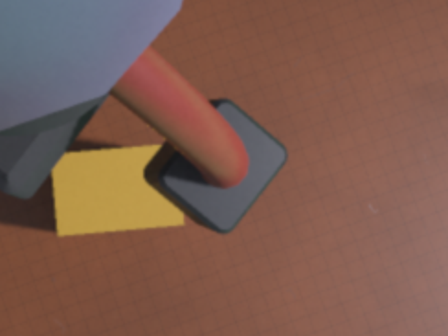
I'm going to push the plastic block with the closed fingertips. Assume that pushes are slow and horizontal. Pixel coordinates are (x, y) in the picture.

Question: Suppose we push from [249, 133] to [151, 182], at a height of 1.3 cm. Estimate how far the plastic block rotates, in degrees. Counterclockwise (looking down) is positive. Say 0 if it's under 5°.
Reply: 0
